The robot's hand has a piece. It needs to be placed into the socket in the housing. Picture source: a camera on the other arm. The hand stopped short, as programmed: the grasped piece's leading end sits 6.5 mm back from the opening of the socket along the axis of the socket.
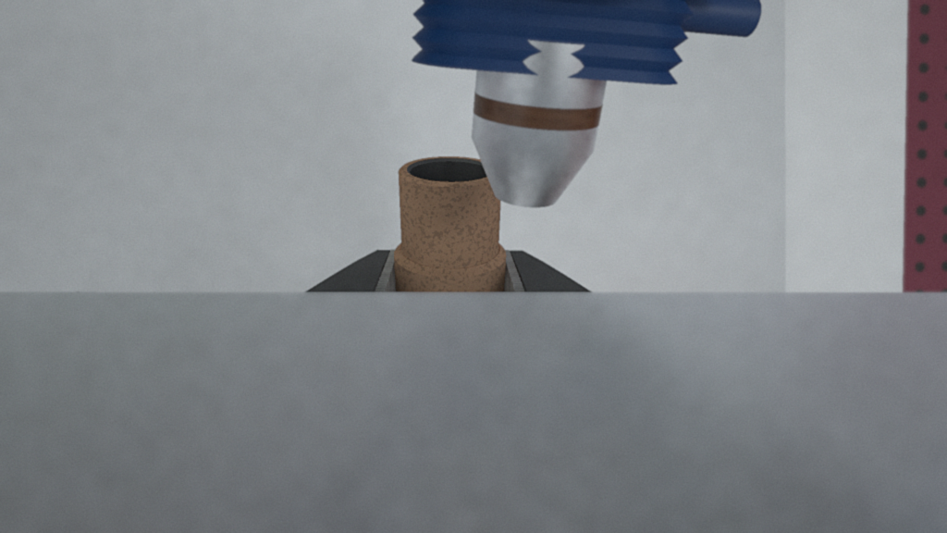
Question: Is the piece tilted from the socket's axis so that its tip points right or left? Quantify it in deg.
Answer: 3 degrees left
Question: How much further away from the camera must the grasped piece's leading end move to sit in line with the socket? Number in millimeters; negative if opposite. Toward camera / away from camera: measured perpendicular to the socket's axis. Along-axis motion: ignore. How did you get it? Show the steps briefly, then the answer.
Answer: Tip at [525, 196], socket at [450, 169]
Gap along the axis ≈ 6.5 mm
Pushed straight in, it lands at [522, 245]
Its miss has a component of 72.4 px toward the camera
Scale that way ≈ 2.14 px/mm
Offset = 72.4 / 2.14 = 33.8 mm
Answer: 33.8
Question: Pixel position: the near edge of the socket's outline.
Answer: [447, 181]
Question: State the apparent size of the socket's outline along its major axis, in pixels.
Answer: 81
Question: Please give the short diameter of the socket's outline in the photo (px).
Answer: 23
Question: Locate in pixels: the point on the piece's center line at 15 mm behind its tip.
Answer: [542, 64]
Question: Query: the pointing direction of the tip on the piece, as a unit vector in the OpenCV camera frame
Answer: [-0.08, 0.89, 0.44]
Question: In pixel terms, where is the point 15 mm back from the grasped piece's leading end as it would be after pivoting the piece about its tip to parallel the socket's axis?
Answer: [534, 64]
